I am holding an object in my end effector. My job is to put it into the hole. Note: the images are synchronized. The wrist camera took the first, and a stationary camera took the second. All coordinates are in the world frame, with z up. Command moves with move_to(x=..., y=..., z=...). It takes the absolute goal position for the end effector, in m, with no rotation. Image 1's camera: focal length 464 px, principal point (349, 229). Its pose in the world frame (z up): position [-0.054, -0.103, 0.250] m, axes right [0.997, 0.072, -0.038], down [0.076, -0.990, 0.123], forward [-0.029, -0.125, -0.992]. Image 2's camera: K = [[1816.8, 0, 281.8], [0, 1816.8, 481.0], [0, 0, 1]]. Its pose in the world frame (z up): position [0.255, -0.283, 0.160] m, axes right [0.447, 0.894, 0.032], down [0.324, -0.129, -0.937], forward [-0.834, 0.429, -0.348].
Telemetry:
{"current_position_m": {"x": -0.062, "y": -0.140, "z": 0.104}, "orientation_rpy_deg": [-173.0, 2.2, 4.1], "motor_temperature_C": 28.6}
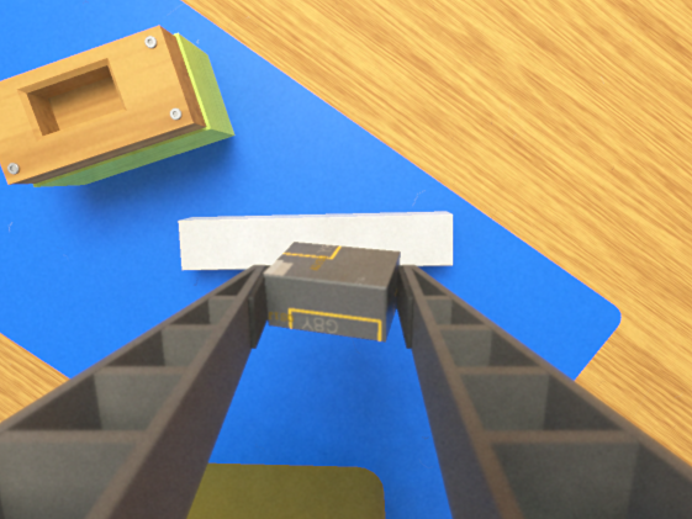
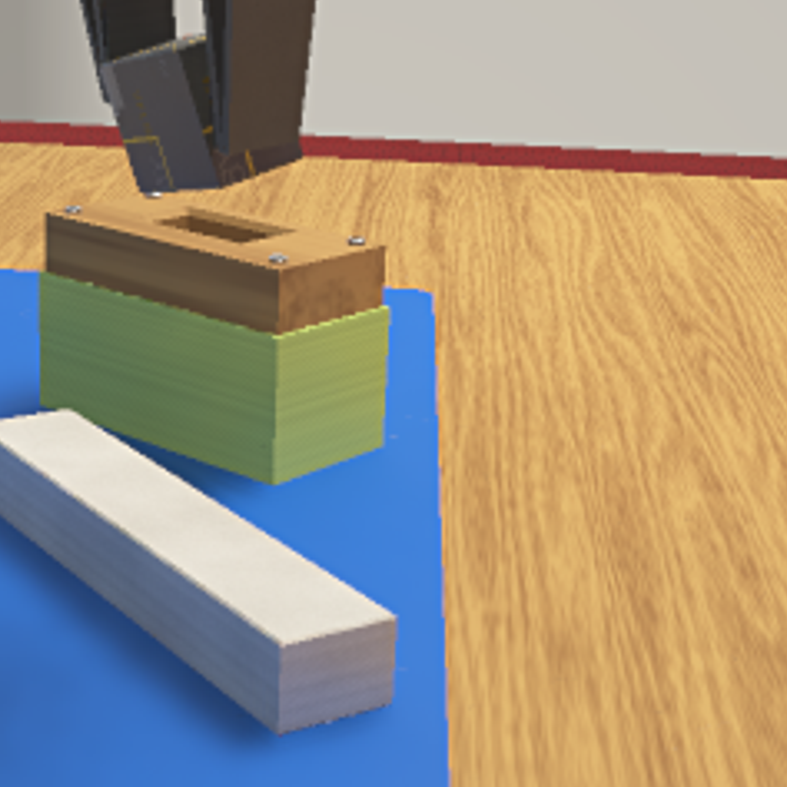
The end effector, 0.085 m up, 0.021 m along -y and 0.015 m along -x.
move_to(x=-0.077, y=-0.161, z=0.189)
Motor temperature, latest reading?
28.6 C
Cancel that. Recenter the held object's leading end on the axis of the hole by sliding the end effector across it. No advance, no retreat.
move_to(x=-0.183, y=-0.085, z=0.104)
